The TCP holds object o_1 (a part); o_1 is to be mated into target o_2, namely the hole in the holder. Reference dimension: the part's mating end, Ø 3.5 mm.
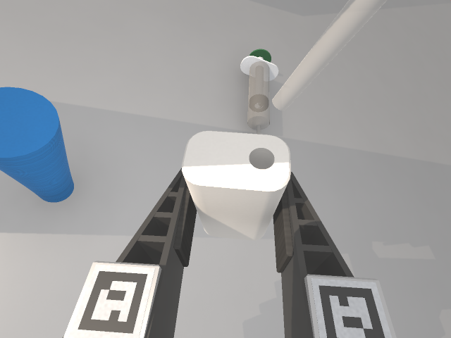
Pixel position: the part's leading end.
[279, 104]

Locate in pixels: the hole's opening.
[261, 158]

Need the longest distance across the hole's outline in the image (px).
26 px

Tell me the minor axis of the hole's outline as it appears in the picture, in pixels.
21 px

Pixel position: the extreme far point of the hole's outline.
[264, 148]

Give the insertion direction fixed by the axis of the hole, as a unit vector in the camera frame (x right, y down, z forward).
[0.03, 0.49, 0.87]

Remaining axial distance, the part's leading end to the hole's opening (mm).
26.9 mm

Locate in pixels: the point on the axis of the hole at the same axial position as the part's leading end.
[277, 79]

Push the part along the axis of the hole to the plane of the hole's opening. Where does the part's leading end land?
[261, 177]

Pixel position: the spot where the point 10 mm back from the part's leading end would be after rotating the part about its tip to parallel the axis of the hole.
[291, 49]

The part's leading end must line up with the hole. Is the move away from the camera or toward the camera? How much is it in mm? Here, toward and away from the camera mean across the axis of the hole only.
Away, 6.0 mm

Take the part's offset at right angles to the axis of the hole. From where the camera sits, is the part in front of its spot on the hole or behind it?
in front

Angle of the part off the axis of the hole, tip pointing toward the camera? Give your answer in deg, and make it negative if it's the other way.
13

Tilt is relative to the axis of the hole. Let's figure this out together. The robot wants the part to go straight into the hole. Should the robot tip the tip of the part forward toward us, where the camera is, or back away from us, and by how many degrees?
Back away from us, 13 degrees.
